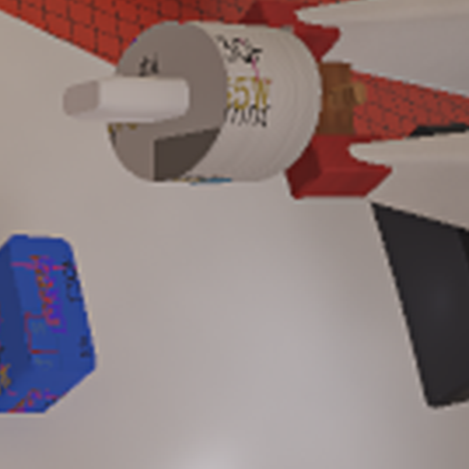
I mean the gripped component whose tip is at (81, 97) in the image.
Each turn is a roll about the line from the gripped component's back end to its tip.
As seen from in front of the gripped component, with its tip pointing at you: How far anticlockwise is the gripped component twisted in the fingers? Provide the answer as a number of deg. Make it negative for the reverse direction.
-26.8
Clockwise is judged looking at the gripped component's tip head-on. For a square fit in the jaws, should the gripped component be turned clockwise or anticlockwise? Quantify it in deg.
anticlockwise, 26.8 deg
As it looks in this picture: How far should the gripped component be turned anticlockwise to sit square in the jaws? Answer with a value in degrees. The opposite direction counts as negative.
+26.8
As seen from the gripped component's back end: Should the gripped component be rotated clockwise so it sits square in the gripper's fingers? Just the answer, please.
yes
